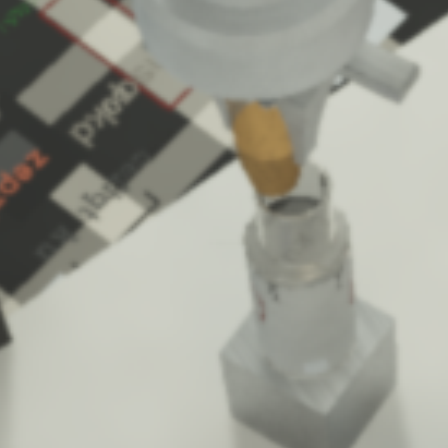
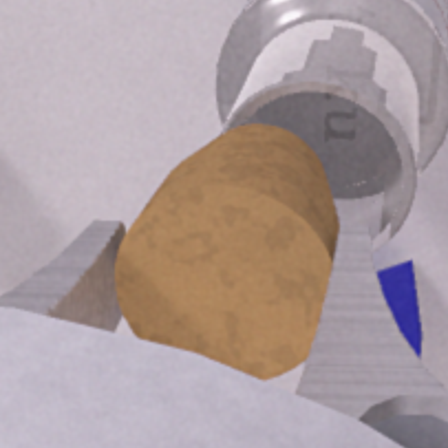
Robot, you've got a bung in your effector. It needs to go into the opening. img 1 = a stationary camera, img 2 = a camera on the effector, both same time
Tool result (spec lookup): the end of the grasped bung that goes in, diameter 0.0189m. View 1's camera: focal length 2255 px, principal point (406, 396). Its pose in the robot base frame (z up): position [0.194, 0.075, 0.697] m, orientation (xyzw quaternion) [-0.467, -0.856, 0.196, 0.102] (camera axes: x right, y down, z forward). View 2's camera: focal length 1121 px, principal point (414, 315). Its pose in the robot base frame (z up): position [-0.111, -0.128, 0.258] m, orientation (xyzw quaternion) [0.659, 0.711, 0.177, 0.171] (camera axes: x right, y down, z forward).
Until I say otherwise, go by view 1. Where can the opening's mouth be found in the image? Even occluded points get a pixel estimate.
(292, 186)
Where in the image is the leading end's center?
(274, 175)
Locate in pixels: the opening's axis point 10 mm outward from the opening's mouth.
(290, 168)
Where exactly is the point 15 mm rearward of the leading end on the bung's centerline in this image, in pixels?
(270, 147)
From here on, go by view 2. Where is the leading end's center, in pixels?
(261, 187)
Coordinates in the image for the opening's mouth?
(315, 177)
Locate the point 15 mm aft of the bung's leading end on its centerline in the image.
(241, 245)
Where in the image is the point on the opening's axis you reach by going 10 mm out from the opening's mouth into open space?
(306, 213)
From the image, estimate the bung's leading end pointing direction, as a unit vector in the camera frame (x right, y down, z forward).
[0.01, -0.48, 0.88]
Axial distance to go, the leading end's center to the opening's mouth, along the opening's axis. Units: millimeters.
2.1 mm
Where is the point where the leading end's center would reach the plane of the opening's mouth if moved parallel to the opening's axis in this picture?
(264, 180)
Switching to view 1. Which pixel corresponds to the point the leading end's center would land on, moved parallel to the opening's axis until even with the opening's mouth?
(274, 179)
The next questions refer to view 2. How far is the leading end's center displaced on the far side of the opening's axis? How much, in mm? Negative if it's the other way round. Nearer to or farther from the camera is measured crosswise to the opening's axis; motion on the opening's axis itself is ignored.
2.0
